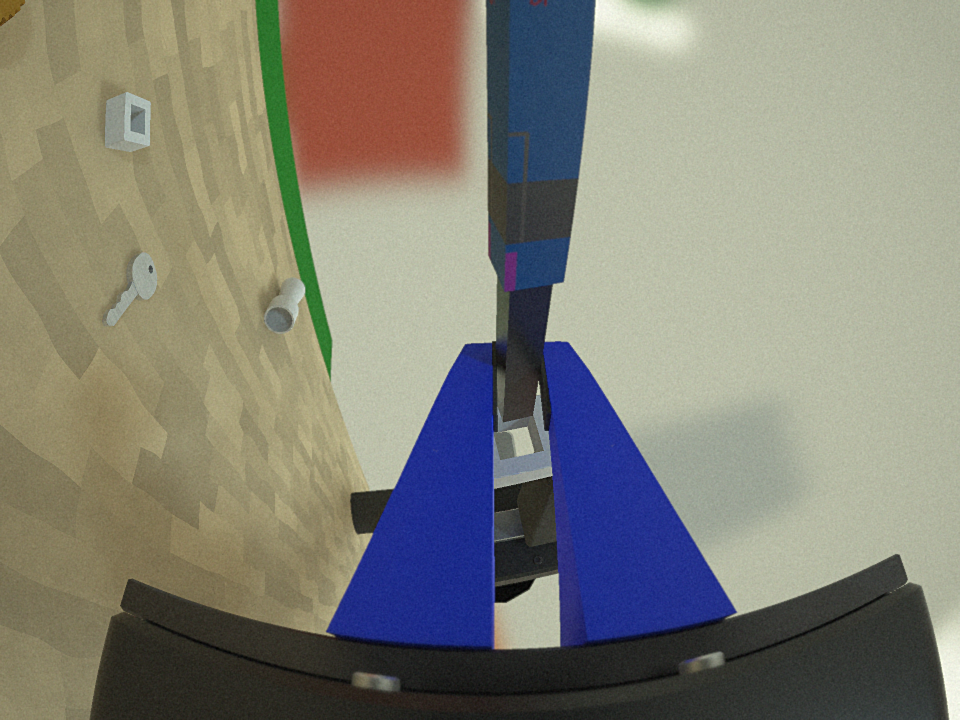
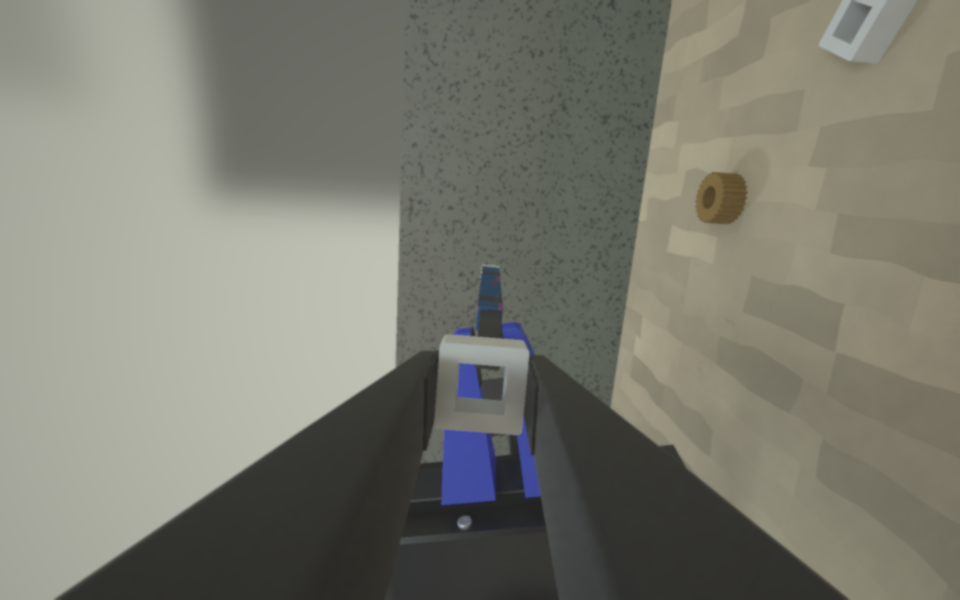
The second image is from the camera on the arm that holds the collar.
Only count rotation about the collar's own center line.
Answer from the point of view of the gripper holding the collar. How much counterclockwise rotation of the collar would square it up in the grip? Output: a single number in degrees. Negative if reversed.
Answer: 2
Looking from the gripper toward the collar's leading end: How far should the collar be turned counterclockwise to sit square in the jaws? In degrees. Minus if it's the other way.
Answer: 2
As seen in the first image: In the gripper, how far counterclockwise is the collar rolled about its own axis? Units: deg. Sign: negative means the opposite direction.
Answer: 2
